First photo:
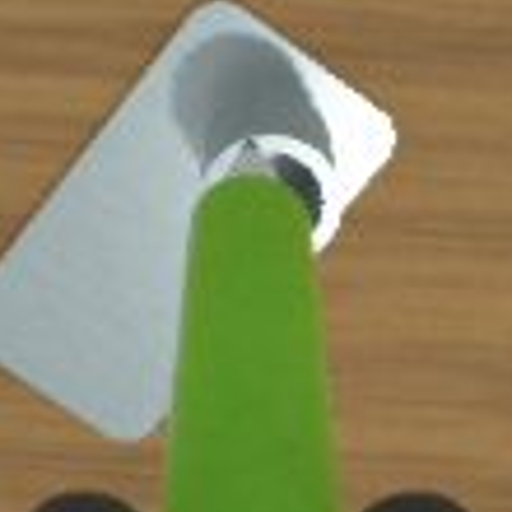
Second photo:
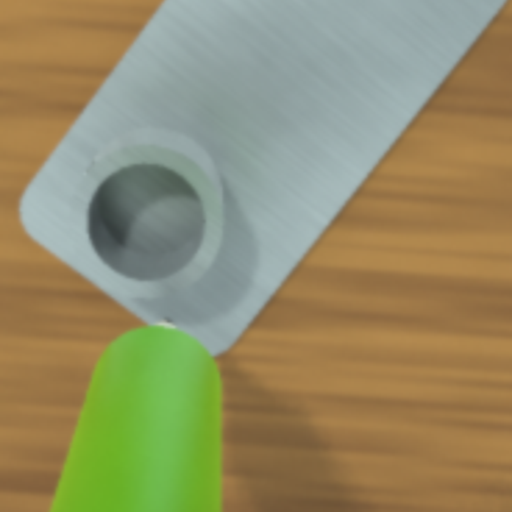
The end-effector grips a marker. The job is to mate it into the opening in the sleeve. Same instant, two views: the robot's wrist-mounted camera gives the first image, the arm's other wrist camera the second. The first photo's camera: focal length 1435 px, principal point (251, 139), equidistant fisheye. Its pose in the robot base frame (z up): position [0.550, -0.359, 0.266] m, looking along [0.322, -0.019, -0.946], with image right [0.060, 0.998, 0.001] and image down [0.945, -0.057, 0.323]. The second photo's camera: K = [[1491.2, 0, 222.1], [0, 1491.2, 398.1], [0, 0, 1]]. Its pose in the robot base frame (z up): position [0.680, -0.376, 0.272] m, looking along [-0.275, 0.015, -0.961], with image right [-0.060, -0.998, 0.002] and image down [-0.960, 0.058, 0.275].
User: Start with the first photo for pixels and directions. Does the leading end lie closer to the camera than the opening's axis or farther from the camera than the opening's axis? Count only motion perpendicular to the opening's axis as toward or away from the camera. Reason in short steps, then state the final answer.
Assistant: Leading end at (250, 143), opening at (270, 203)
Gap along the axis ≈ 10.0 mm
Pushed straight in, it lands at (250, 124)
Its miss has a component of 79.3 px closer to the camera
Scale that way ≈ 5.42 px/mm
Offset = 79.3 / 5.42 = 14.6 mm
Answer: closer
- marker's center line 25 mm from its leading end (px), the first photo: (250, 198)
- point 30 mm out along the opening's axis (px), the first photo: (272, 273)
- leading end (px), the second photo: (166, 324)
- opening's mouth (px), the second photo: (146, 222)
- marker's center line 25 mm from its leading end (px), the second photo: (160, 363)
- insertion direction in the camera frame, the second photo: [0.00, -0.28, 0.96]
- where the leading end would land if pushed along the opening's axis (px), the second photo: (168, 310)
